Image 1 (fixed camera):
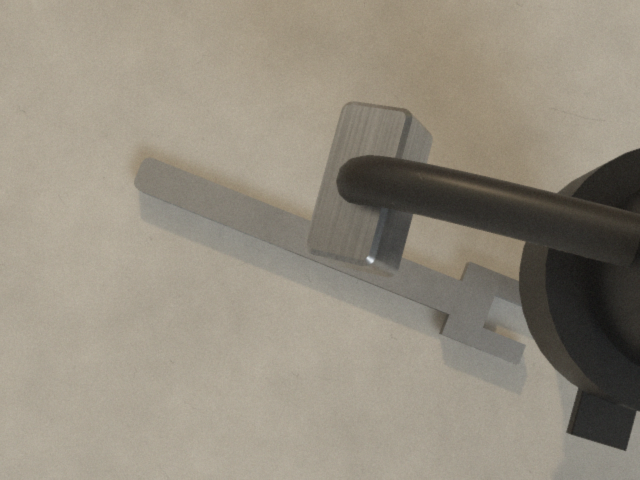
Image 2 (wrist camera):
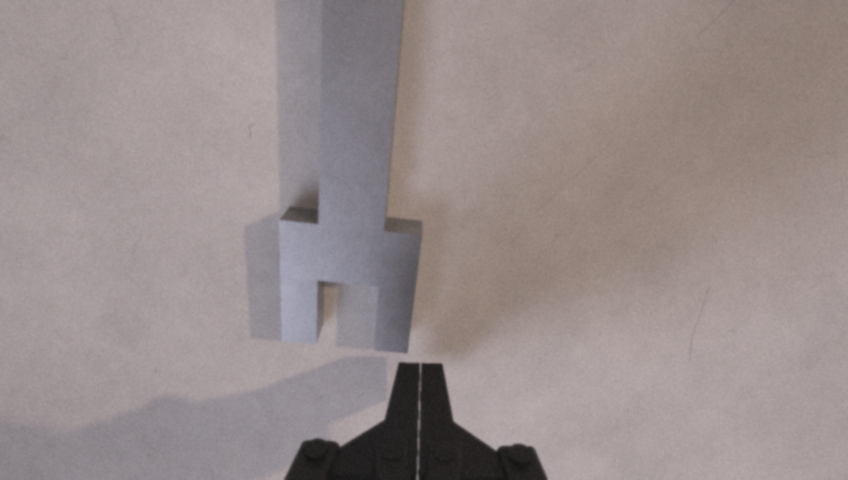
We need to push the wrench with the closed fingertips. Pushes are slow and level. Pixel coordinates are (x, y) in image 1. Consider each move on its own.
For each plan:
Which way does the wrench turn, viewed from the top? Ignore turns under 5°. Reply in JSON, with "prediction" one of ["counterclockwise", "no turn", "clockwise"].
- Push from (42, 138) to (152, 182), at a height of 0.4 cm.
{"prediction": "no turn"}
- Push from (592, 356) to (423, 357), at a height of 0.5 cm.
{"prediction": "clockwise"}
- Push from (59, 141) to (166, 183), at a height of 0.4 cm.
{"prediction": "no turn"}
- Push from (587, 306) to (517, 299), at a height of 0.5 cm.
{"prediction": "no turn"}
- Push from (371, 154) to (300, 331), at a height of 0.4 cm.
{"prediction": "counterclockwise"}
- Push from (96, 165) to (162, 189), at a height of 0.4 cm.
{"prediction": "no turn"}
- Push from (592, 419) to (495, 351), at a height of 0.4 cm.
{"prediction": "no turn"}
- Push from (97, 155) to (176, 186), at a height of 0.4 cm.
{"prediction": "no turn"}
